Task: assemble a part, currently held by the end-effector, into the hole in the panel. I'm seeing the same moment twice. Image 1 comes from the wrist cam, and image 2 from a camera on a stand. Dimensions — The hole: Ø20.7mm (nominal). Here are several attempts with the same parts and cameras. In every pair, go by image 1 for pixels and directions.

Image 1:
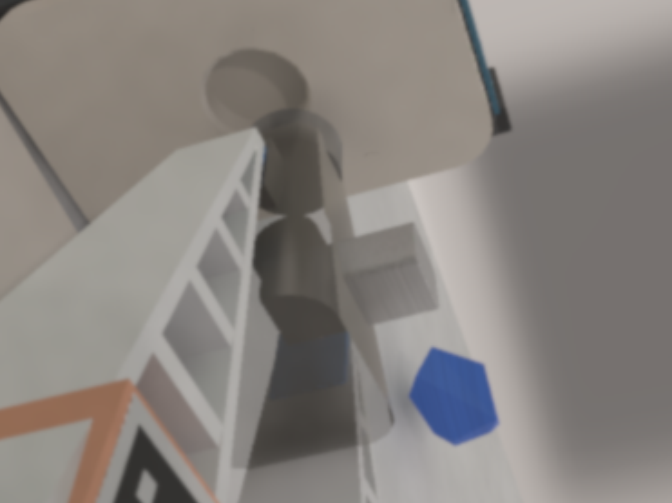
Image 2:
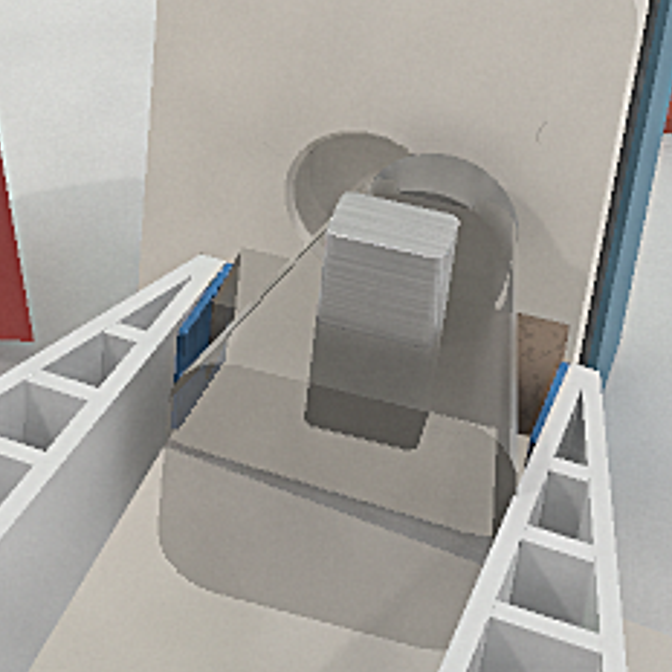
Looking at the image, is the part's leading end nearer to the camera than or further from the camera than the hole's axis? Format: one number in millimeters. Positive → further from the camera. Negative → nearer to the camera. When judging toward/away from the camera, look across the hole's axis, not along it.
6.9

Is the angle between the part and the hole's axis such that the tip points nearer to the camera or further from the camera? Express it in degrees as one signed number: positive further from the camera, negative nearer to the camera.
-3
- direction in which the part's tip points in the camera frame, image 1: [-0.03, -0.56, 0.83]

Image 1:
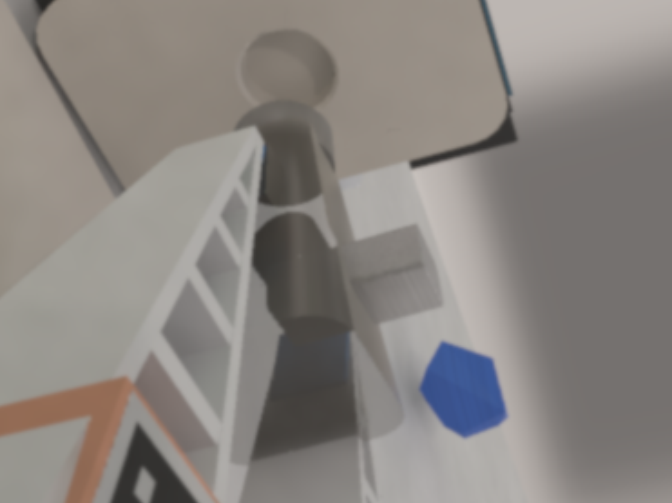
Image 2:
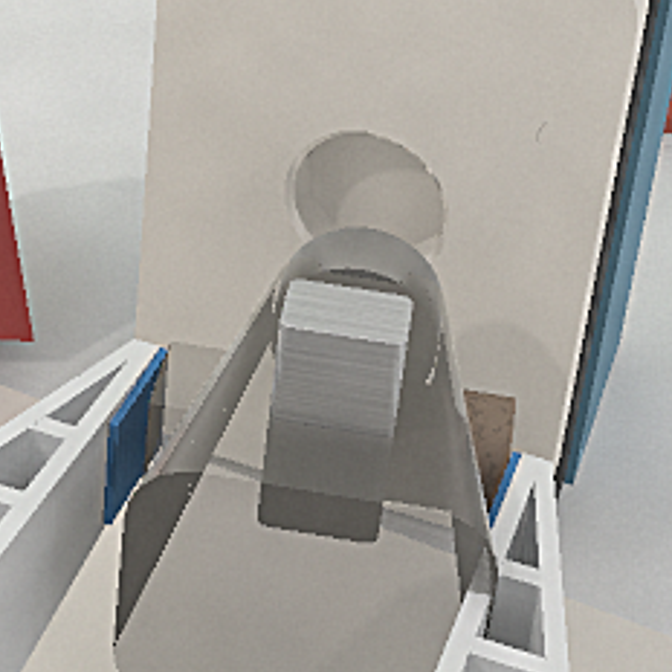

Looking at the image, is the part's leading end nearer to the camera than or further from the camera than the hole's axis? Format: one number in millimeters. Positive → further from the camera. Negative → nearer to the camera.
4.6

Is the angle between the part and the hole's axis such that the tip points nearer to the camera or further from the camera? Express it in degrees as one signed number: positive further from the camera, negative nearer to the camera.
-8
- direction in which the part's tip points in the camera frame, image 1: [-0.10, -0.63, 0.77]

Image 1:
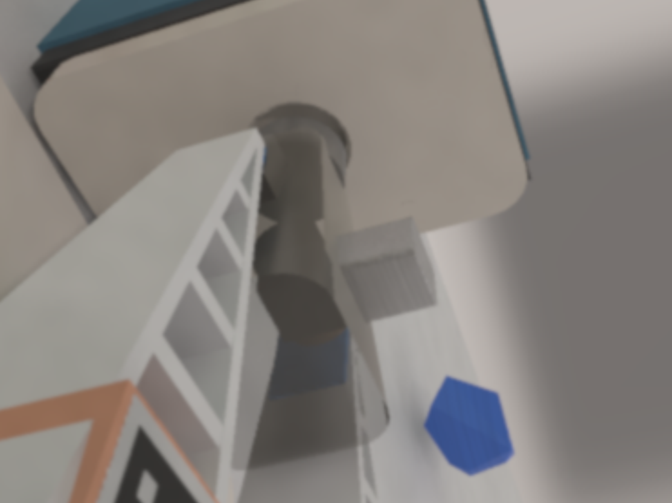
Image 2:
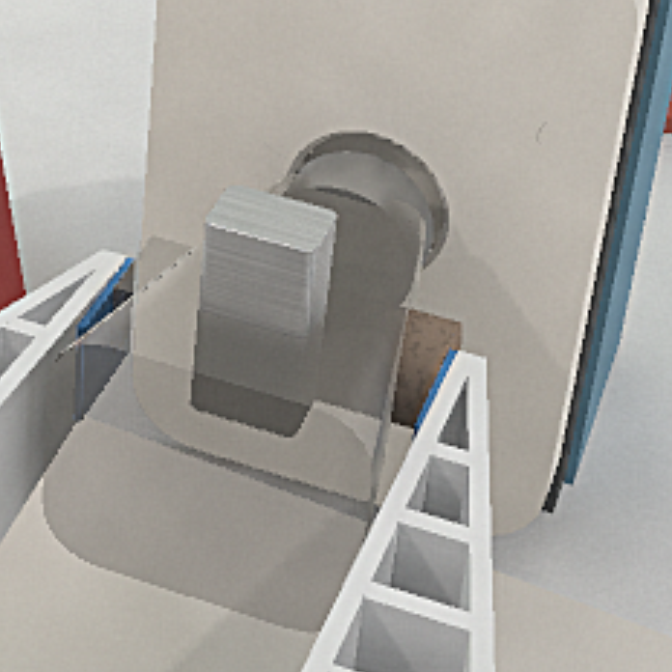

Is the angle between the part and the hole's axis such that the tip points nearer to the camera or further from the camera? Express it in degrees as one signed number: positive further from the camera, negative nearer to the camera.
0
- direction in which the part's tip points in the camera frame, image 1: [-0.01, -0.49, 0.87]

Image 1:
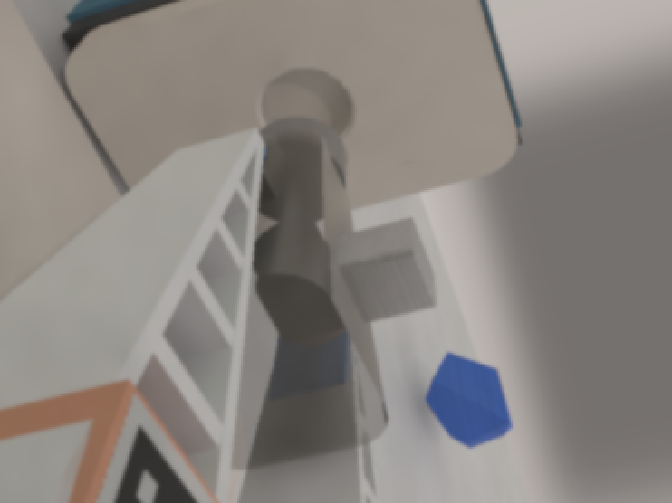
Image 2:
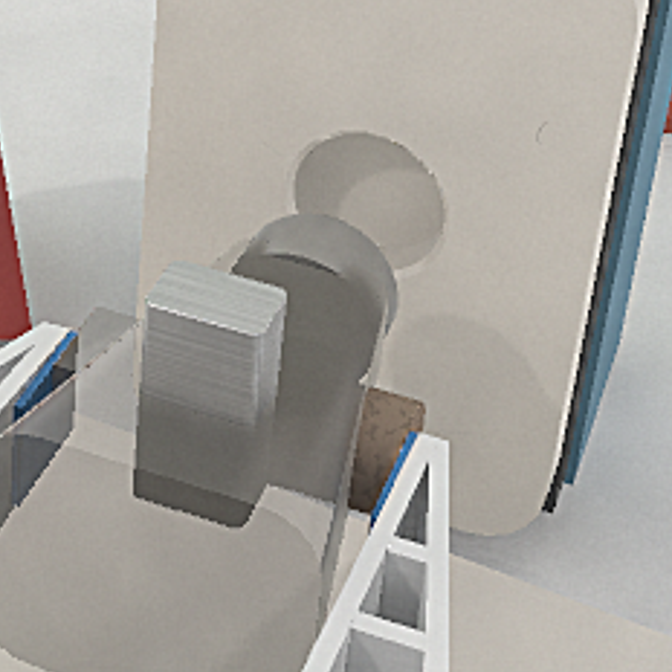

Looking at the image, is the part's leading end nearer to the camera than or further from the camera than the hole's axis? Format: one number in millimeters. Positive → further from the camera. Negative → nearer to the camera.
-0.1

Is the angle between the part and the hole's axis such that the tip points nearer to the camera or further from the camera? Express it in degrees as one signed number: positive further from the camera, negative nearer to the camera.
0
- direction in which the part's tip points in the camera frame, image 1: [0.00, -0.49, 0.87]
